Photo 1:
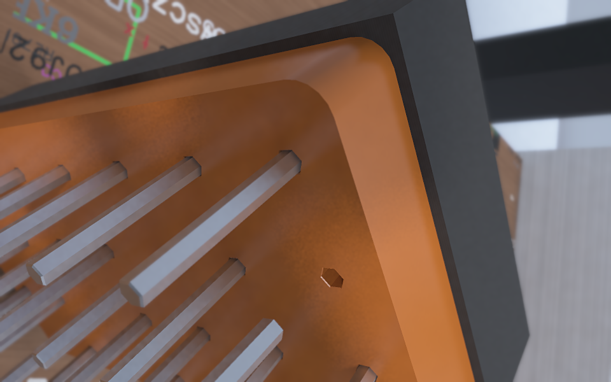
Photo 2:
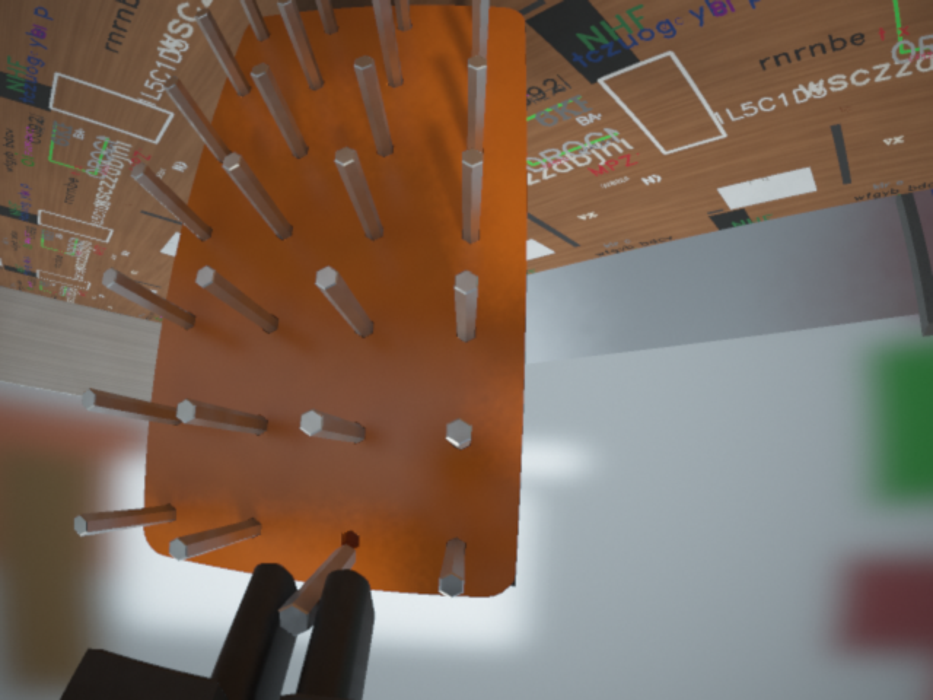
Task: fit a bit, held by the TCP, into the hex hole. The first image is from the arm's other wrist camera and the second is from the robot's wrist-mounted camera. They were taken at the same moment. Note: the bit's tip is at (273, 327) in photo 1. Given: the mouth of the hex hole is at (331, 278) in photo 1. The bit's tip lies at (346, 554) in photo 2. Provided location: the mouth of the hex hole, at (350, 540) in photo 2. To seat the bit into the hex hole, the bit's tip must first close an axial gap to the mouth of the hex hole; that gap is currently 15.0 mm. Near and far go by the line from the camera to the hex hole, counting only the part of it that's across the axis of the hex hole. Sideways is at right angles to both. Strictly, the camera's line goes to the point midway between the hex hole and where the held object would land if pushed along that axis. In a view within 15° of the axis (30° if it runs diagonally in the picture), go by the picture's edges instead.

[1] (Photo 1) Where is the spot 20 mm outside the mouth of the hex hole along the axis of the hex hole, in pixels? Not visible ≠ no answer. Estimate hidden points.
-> (258, 367)
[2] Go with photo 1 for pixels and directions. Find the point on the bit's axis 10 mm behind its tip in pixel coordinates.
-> (228, 376)
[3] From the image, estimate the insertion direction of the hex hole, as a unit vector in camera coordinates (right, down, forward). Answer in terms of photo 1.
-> [0.54, -0.50, 0.68]
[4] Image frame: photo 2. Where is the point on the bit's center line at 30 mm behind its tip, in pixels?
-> (305, 605)
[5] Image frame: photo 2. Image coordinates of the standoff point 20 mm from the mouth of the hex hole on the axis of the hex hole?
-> (323, 558)
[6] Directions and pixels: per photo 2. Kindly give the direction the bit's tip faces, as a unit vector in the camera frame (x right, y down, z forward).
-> [-0.07, 0.18, 0.98]
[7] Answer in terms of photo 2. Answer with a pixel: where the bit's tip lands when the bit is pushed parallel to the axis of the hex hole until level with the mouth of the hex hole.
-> (362, 541)
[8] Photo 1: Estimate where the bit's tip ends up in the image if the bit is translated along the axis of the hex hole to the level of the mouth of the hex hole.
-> (327, 265)
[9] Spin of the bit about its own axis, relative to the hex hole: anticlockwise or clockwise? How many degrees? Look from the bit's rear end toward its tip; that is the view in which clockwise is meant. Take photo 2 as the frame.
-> Anticlockwise, 3 deg
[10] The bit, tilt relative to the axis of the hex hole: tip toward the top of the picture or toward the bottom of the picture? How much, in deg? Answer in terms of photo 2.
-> Up, 1 deg
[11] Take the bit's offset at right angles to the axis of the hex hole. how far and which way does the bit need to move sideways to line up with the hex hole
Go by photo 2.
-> 2.7 mm left
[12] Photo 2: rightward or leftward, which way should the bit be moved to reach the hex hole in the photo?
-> leftward
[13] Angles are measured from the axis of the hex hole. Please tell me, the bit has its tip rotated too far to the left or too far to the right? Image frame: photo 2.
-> Too far to the left.
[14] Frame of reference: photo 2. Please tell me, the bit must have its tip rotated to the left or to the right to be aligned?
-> To the right.
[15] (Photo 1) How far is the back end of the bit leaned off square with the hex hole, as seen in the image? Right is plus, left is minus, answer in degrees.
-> -2°
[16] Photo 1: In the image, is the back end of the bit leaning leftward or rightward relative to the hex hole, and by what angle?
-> Leftward, 2°
